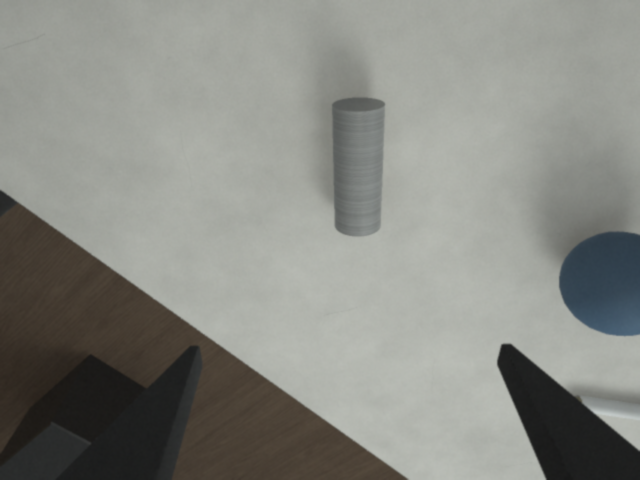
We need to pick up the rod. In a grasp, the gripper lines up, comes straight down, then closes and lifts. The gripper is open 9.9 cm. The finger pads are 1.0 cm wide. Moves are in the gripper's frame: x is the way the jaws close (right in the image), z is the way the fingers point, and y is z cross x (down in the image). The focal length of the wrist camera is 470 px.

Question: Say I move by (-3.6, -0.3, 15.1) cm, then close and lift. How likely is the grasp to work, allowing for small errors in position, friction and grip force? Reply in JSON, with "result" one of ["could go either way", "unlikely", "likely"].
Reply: {"result": "unlikely"}
